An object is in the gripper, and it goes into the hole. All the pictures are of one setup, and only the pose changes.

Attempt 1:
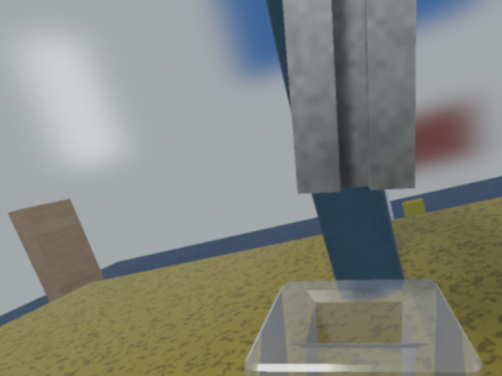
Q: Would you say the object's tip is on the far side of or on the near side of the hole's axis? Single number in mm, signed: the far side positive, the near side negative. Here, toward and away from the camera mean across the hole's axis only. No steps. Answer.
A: 0

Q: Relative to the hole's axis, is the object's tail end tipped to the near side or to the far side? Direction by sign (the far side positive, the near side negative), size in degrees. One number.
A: 0

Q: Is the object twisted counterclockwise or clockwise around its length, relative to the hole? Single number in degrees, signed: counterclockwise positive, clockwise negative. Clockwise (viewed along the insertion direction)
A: 0
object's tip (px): (355, 184)

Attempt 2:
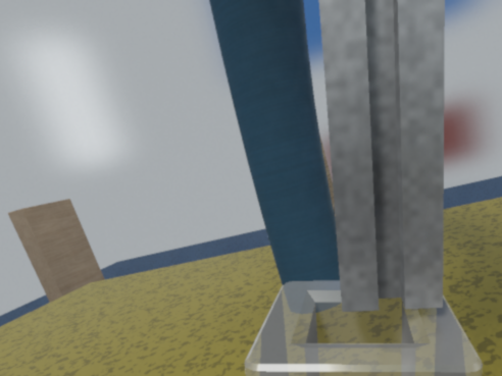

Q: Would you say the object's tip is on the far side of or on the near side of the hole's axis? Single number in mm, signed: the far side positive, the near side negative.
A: 3

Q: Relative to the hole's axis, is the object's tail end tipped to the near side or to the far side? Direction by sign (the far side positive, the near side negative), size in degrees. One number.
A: -1

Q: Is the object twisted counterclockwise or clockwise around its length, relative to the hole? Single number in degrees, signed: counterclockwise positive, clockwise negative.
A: 1
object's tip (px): (386, 290)

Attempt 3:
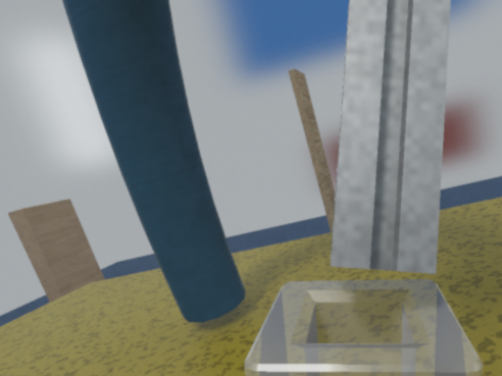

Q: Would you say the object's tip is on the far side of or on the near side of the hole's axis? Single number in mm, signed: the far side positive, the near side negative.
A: 2

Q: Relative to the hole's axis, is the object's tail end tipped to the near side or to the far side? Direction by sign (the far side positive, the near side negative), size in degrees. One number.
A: 19

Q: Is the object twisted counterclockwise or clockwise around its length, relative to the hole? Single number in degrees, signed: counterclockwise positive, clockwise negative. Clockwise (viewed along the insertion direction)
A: 4
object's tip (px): (376, 269)

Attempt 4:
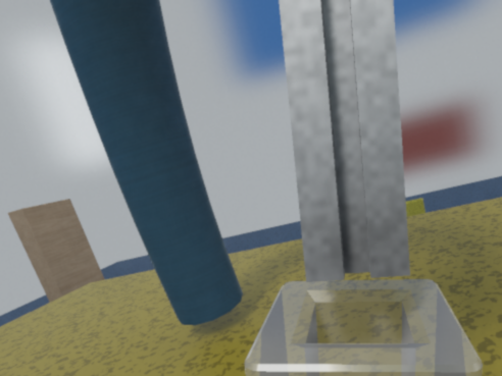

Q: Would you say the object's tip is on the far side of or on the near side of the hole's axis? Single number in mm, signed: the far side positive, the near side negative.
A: 2

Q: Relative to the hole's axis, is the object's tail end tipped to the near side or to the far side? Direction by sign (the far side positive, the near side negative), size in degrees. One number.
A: 8

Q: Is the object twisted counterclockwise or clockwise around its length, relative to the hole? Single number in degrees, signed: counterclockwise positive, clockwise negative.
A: 0
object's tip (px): (357, 268)

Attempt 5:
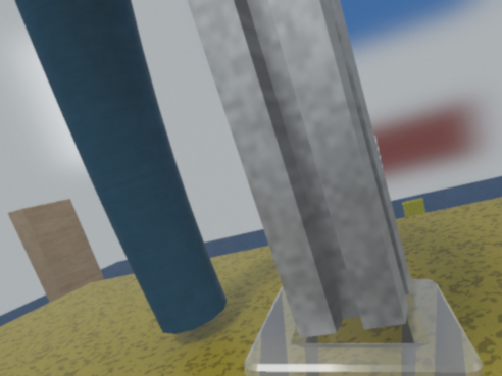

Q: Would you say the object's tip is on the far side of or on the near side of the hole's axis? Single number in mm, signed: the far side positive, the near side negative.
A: -2

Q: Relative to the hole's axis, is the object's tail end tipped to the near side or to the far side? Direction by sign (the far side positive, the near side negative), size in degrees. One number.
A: 2

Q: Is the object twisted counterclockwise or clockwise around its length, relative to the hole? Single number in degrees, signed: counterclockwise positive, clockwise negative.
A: -11
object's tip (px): (359, 307)

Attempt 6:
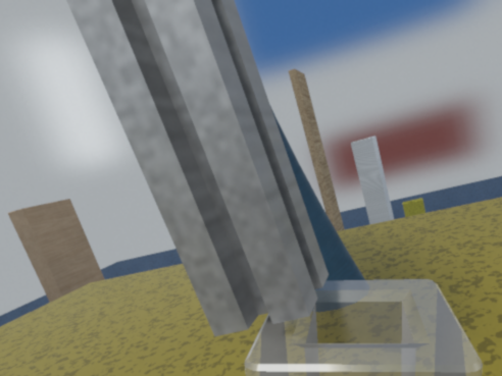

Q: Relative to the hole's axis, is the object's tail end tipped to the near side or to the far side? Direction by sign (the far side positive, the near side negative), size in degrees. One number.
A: 2

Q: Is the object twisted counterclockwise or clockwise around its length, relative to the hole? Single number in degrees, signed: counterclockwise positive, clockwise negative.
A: -6
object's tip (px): (276, 303)

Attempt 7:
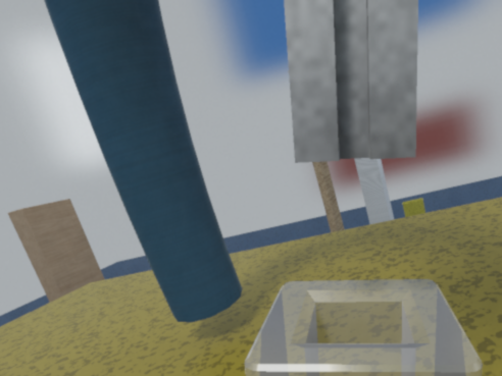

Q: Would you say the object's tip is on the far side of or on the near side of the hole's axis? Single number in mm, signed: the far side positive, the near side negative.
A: 0

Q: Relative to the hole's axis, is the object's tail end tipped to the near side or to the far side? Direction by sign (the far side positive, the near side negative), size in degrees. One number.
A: 0

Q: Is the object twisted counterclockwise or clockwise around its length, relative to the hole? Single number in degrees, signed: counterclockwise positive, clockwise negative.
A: 0
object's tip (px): (354, 157)

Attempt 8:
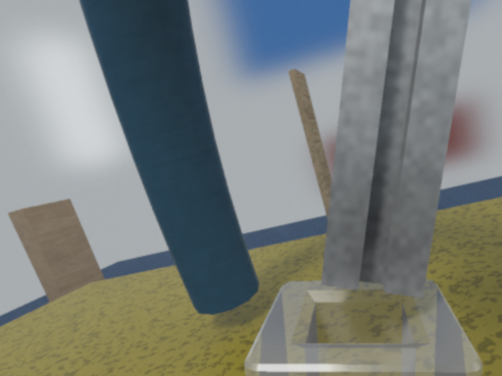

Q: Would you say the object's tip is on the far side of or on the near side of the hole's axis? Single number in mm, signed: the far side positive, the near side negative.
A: 3

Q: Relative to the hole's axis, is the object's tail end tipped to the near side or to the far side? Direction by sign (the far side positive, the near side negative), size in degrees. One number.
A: 4

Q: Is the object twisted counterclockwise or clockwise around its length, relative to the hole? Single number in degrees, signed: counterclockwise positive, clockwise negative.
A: 0
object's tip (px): (369, 276)
